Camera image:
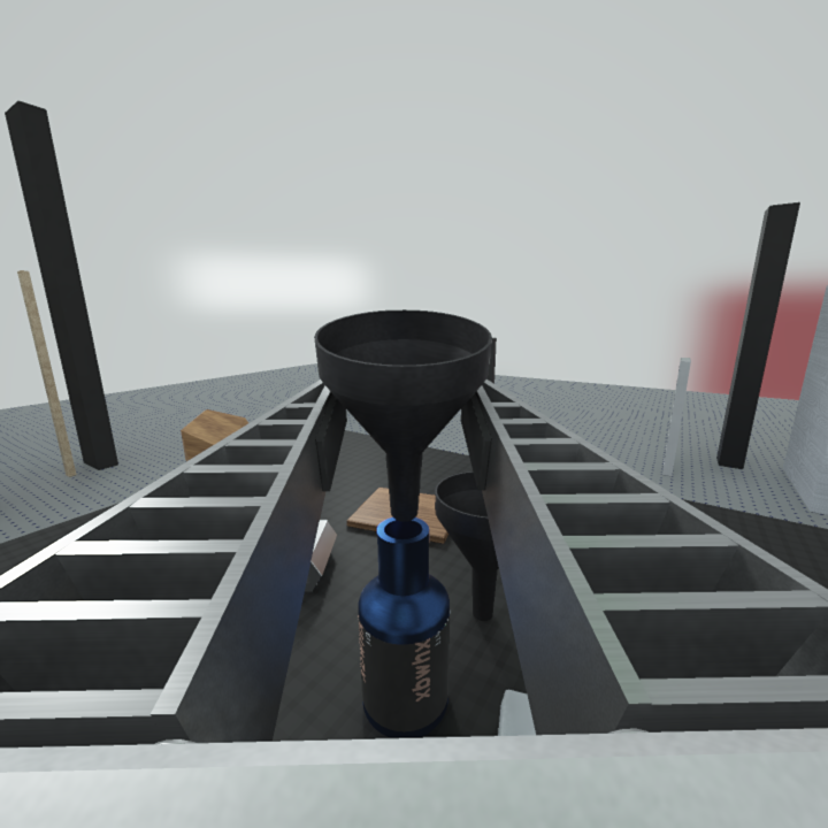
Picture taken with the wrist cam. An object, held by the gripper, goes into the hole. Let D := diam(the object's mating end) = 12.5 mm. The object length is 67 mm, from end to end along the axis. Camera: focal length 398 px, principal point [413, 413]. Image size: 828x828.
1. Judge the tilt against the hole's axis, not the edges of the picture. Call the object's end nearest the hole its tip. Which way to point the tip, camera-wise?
Toward the camera.
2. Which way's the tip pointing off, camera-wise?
Away from the camera.
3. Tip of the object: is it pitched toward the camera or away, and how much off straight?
Away, 15.1°
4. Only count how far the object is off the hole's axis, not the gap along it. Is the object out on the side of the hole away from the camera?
Yes
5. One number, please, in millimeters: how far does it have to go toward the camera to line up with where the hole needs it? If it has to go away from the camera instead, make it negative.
+5.7 mm
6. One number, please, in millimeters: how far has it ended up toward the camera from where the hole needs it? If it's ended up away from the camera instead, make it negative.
-5.7 mm
